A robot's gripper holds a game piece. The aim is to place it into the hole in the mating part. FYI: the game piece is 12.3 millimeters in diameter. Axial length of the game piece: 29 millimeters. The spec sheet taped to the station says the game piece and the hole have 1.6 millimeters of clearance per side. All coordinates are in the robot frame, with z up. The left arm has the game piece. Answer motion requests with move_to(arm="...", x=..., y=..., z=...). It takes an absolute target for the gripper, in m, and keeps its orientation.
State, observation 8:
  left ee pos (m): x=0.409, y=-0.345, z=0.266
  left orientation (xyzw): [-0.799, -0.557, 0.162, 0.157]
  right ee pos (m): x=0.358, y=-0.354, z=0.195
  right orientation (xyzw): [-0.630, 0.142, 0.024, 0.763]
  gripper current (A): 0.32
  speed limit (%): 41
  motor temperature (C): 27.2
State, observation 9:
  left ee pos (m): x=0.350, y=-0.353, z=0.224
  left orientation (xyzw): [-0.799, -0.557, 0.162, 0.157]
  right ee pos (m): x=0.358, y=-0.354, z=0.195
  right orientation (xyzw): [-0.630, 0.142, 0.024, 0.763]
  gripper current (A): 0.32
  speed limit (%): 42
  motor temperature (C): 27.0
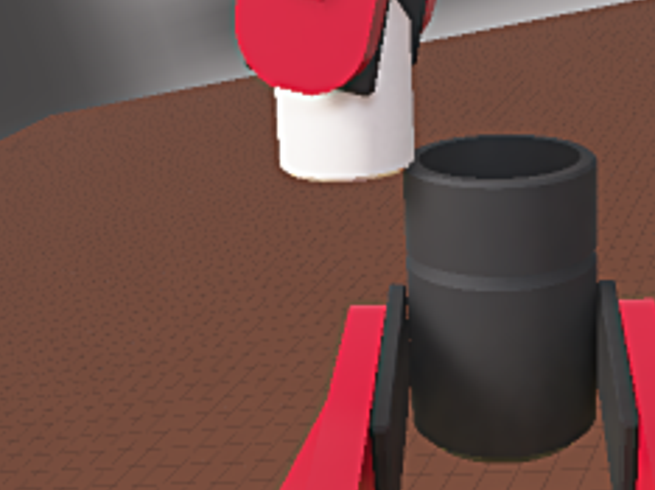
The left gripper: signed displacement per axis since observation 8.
x=-0.059, y=-0.008, z=-0.042
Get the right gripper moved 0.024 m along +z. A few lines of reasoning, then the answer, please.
Now at x=0.358, y=-0.354, z=0.195
Move by x=0.000, y=0.000, z=0.024
x: 0.358 + 0.000 = 0.358
y: -0.354 + 0.000 = -0.354
z: 0.195 + 0.024 = 0.219
Answer: move_to(arm="right", x=0.358, y=-0.354, z=0.219)
